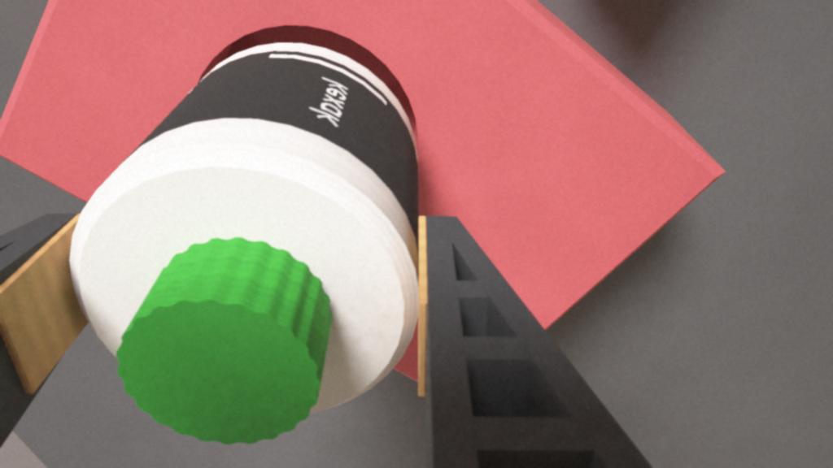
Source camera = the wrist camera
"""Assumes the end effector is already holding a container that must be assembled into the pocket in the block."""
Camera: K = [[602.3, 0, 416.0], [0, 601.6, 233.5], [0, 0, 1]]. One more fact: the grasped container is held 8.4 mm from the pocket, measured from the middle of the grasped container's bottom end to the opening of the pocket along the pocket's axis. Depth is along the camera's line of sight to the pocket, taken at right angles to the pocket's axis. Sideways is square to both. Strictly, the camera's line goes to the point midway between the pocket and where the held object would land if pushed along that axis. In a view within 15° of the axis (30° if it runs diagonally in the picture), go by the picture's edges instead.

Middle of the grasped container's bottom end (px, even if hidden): [301, 157]
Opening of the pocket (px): [304, 141]
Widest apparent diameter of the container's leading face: 217 px
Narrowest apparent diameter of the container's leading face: 188 px
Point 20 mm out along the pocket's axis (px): [286, 186]
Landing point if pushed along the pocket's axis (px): [308, 140]
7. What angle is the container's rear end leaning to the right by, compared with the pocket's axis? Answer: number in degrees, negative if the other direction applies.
0
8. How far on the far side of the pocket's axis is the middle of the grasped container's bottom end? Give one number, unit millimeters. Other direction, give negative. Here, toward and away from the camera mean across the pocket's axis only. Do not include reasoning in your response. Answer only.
-1
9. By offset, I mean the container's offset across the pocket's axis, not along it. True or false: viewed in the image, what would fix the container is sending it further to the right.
False
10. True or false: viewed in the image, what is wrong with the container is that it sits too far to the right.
True
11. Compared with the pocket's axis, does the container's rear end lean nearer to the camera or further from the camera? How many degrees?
0 deg
